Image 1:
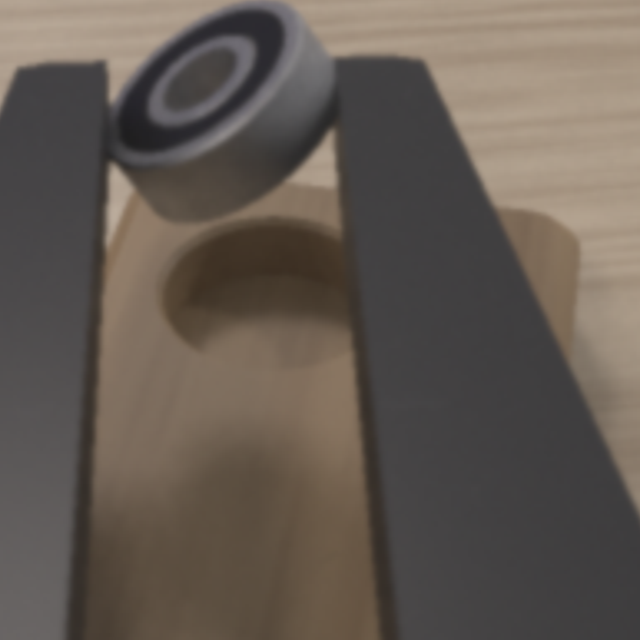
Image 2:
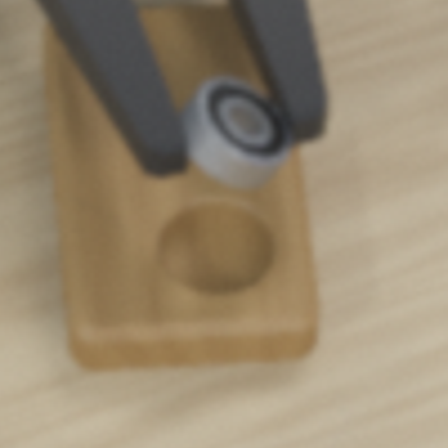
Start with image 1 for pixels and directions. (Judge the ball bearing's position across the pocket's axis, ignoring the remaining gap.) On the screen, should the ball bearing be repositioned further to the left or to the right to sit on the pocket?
It should be repositioned further to the right.
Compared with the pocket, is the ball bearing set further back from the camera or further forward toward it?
Further forward
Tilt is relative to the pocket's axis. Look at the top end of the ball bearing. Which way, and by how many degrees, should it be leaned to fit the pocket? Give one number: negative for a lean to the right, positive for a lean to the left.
-31.7°
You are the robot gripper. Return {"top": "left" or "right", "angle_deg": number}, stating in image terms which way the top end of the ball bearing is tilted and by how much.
{"top": "left", "angle_deg": 31.7}
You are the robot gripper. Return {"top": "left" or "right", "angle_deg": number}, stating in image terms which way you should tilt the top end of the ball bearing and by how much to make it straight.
{"top": "right", "angle_deg": 31.7}
